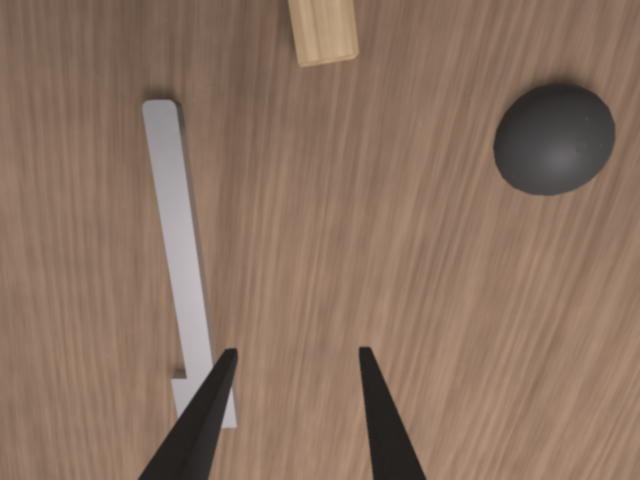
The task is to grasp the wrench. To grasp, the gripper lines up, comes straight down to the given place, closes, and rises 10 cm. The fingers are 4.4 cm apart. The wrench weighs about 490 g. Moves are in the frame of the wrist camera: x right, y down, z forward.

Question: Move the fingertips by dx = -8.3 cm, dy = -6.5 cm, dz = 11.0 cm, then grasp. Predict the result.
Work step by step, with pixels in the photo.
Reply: Open fingertips: (141, 202) and (211, 201)
Their height above the table: 0.7 cm
Way in: clear.
The fingers overlap it by 0.4 cm from their tips.
Width at the pads: 1.9 cm
Once gripped, the pads press on it head-on.
Weight: about 490 g
Center of mass: (191, 298), 6.9 cm horizontally from the middle of where it's gripped
That's more twist than the pads can resist.
Answer: It swings in the fingers, since they grip too far from its center of mass.

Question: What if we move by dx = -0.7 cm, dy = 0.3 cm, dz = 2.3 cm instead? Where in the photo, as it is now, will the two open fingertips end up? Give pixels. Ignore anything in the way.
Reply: (231, 346) and (336, 344)

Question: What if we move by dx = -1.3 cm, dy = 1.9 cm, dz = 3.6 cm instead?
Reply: (224, 374) and (321, 373)

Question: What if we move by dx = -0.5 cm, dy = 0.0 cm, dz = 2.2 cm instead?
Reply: (236, 339) and (341, 337)

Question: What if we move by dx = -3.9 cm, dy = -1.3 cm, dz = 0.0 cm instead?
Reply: (130, 317) and (250, 315)

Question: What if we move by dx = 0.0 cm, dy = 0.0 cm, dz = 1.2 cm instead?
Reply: (243, 345) and (355, 344)

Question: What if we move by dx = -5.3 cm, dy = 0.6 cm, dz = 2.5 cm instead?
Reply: (126, 351) and (229, 349)

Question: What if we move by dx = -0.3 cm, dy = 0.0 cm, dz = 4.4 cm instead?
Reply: (249, 328) and (343, 326)

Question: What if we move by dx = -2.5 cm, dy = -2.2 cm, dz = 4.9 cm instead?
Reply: (206, 280) and (297, 279)
